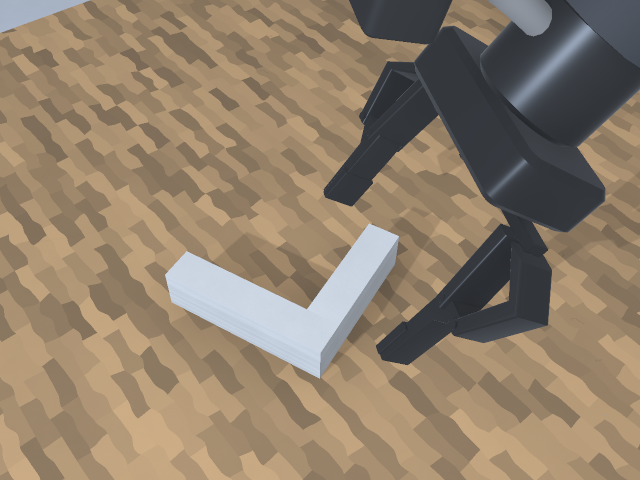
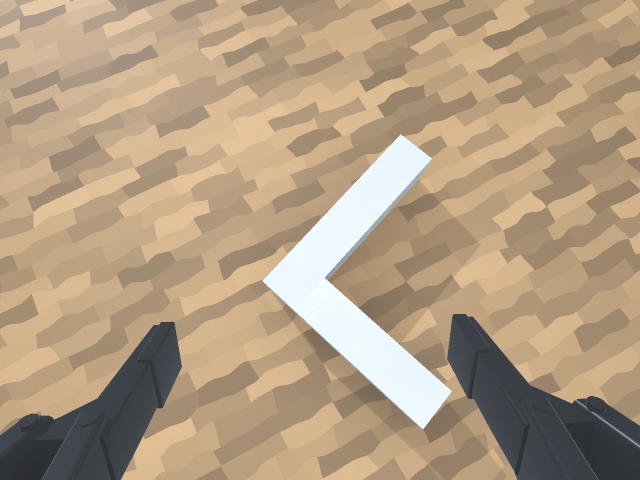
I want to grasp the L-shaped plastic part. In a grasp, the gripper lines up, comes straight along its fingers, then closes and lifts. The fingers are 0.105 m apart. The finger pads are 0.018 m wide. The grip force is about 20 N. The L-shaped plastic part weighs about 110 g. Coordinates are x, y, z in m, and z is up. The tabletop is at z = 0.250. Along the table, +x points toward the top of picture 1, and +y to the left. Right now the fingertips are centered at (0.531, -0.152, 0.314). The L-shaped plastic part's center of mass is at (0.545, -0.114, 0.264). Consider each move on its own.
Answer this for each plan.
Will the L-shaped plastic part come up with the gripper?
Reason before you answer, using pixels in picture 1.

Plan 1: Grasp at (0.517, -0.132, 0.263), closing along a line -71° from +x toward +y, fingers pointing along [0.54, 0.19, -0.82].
Open fingertips: (238, 365) and (405, 317)
Their height above the table: 0.013 m
Way in: clear.
The fingers overlap it by 0.022 m from their tips.
They meet a corner or a slope.
That's too steep for friction to hold.
Answer: No

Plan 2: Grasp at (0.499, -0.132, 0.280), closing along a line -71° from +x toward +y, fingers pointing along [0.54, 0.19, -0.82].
Open fingertips: (234, 379) and (411, 327)
Their height above the table: 0.030 m
Way in: clear.
Between the pads: nothing. They close 0.003 m short of it.
Answer: No

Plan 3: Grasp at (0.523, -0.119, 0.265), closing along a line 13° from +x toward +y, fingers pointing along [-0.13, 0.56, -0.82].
Open fingertips: (284, 264) and (322, 409)
Their height above the table: 0.015 m
Way in: clear.
The fingers overlap it by 0.023 m from their tips.
Width at the pads: 0.047 m
Once gripped, the pads press on it about 20° from head-on.
Weight: about 110 g
Center of mass: (295, 301)
The pads can hold that.
Answer: Yes
